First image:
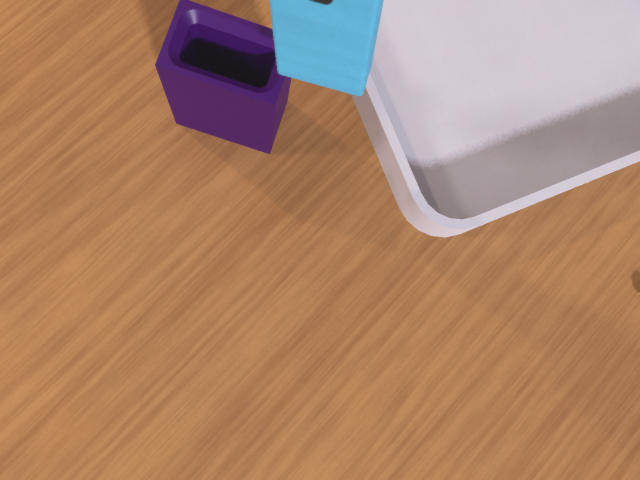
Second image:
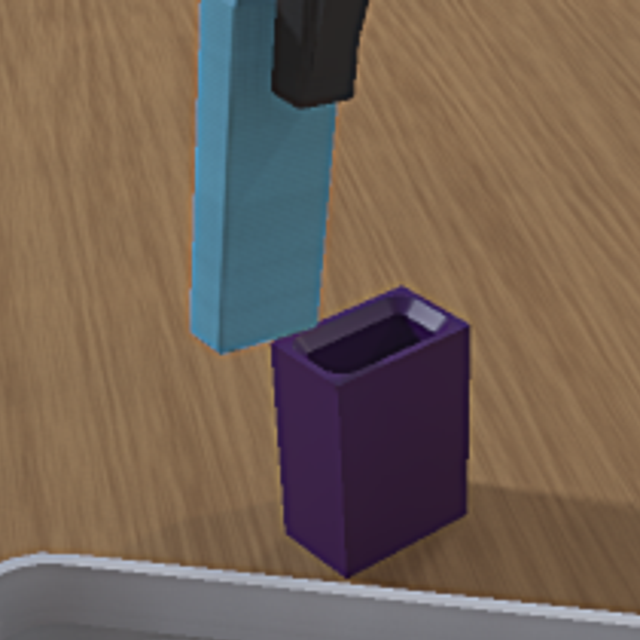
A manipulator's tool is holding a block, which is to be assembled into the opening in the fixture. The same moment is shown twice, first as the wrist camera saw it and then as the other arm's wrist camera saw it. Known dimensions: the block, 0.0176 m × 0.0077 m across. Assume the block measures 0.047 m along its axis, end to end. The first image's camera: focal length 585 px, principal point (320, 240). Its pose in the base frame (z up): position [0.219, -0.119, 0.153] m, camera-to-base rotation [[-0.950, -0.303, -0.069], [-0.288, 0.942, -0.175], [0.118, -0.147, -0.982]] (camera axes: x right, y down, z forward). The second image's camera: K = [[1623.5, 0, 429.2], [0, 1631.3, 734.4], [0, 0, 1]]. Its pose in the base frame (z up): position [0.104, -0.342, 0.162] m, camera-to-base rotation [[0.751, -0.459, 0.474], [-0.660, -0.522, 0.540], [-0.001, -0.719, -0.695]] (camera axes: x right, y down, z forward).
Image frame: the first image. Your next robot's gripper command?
Swing the block's tail end 6° to the right and 4° toward the viewer, pivoting on its tip. Shift the block 19.9 mm to the left and 5.3 mm away from the viewer. Then slide it straight in.
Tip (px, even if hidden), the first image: (324, 70)
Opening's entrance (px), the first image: (227, 51)
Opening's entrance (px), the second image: (371, 333)
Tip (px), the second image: (254, 333)
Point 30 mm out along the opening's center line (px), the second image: (365, 139)
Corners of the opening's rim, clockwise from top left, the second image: (300, 343), (399, 299), (440, 323), (340, 369)
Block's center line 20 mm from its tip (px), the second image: (262, 196)
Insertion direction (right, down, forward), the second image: [0.00, 0.72, 0.70]
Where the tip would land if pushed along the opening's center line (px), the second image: (258, 380)
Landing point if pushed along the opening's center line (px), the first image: (319, 86)
